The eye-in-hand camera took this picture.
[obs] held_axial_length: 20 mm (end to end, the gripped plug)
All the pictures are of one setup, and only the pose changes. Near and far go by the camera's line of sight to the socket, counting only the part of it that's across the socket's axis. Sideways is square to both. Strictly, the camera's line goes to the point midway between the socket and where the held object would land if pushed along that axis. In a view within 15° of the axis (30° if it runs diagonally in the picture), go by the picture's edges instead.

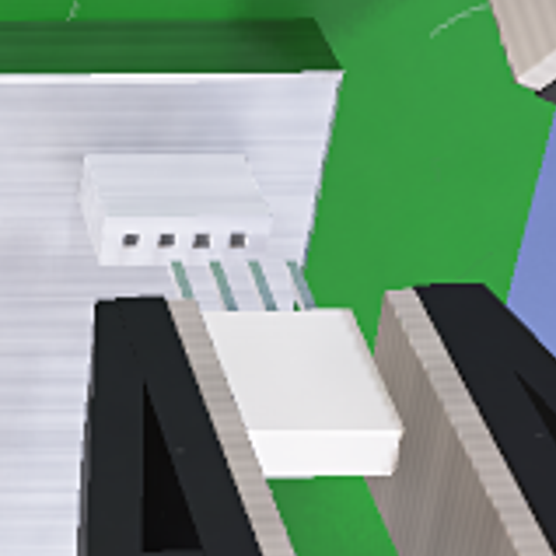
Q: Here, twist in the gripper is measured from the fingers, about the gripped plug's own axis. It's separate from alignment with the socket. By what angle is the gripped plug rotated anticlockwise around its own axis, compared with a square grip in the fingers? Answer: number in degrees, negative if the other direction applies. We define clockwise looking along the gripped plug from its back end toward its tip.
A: -1.5

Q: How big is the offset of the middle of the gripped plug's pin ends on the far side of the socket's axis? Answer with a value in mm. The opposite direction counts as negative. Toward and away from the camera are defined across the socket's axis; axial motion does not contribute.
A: -4.9

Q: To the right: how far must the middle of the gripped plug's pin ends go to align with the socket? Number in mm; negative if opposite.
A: -2.3

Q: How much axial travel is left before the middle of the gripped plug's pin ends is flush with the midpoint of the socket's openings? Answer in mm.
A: 10.7 mm

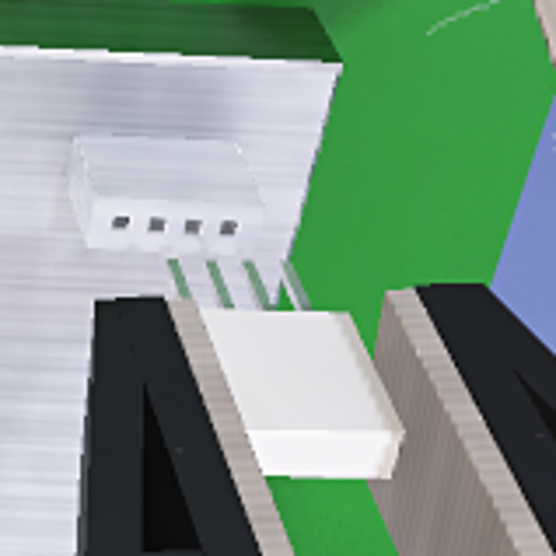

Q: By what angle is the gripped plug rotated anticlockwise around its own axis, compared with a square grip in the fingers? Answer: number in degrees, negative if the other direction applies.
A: -4.4

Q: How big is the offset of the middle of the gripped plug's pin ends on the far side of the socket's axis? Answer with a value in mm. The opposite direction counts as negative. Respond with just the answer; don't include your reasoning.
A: -1.0

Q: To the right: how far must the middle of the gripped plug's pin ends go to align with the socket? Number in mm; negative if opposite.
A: -2.2

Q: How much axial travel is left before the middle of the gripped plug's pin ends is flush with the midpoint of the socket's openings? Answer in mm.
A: 7.3 mm

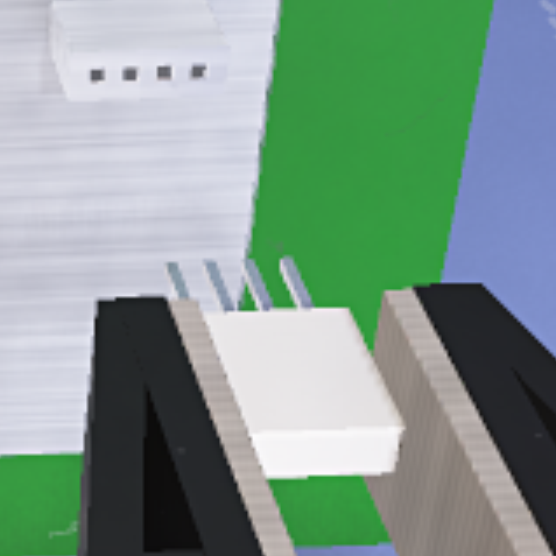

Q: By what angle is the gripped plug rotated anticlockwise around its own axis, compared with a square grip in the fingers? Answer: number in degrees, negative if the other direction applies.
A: 0.0

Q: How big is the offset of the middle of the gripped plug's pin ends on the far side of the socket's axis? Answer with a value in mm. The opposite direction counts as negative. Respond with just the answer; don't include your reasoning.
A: 0.0

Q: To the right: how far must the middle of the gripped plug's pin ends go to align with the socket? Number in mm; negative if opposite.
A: 0.0

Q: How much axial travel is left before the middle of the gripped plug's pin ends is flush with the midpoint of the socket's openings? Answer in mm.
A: 25.2 mm

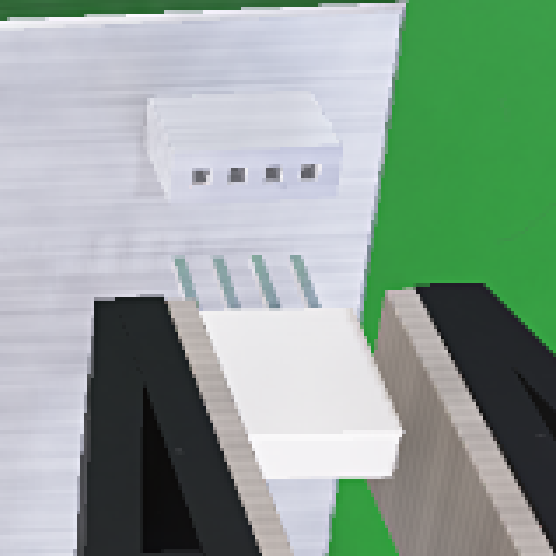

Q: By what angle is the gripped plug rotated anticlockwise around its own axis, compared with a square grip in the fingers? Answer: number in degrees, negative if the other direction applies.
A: +0.1

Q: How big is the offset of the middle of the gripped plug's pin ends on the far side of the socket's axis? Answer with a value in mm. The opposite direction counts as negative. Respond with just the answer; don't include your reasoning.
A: -2.3

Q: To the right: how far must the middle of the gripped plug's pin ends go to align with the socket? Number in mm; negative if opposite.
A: +3.7

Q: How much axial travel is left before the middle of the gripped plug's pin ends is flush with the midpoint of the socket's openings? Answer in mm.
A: 11.8 mm

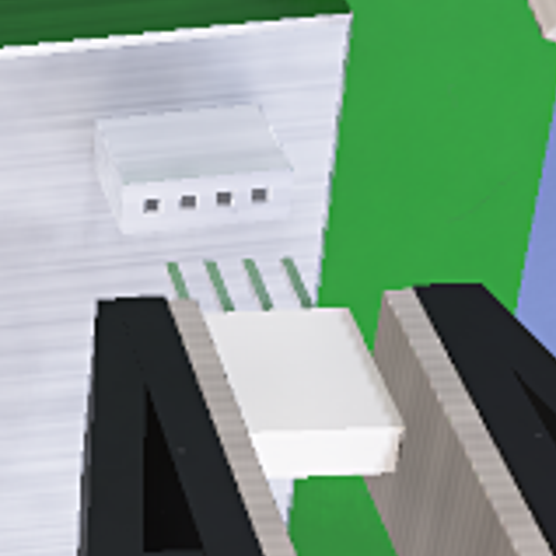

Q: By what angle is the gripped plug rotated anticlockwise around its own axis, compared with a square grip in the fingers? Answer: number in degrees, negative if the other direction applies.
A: 0.0

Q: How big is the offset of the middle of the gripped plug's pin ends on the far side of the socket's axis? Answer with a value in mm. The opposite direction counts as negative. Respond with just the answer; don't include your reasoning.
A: -1.7

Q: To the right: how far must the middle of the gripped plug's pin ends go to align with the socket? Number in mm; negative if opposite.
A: +0.5

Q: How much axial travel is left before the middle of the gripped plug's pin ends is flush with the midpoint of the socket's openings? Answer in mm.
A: 9.0 mm

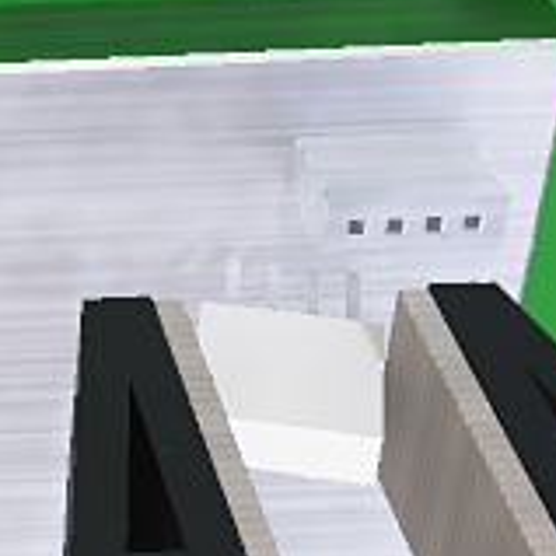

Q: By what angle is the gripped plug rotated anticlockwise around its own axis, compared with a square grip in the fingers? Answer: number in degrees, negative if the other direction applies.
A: -0.2

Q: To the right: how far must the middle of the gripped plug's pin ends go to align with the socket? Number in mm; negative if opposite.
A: +8.2

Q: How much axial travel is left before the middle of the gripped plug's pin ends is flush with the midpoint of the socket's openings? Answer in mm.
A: 1.4 mm

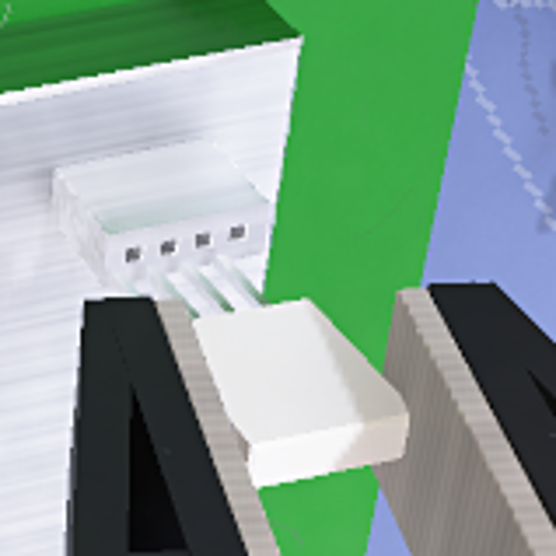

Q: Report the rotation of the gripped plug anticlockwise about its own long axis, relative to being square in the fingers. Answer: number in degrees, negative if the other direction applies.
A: -3.4

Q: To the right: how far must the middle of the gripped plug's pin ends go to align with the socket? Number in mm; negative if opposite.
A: +2.0

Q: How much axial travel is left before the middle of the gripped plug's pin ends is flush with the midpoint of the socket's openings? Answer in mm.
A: 1.5 mm

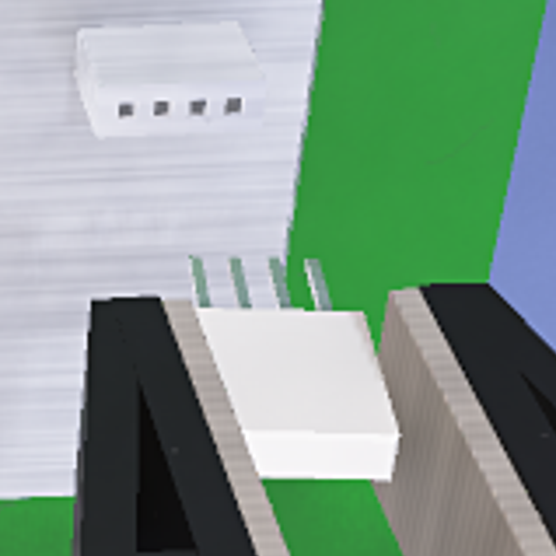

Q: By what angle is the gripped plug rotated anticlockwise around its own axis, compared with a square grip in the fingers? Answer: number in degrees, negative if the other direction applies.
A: 0.0

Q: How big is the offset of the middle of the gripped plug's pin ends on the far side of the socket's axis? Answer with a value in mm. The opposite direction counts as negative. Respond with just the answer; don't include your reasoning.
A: +2.8

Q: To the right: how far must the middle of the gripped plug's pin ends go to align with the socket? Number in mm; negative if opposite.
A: -0.5

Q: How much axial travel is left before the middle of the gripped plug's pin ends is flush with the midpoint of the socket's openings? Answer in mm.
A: 15.6 mm
